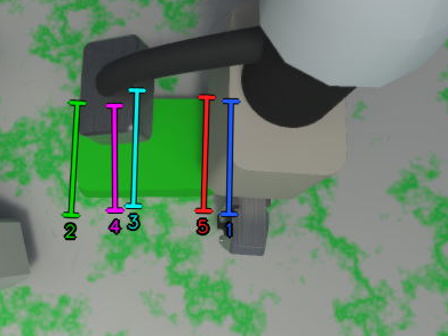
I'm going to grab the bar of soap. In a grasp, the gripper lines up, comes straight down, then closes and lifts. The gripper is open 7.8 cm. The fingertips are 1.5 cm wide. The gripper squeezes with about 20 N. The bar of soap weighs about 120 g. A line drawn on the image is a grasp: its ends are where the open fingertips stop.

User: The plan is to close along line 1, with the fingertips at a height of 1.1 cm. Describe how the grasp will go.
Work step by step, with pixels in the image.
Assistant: Open fingertips: [229, 214] and [231, 101]
Way in: clear.
The fingers overlap it by 1.6 cm from their tips.
They only catch its edge, so the first finger pushes it aside.
Answer: A finger catches its edge, and pushes it aside.
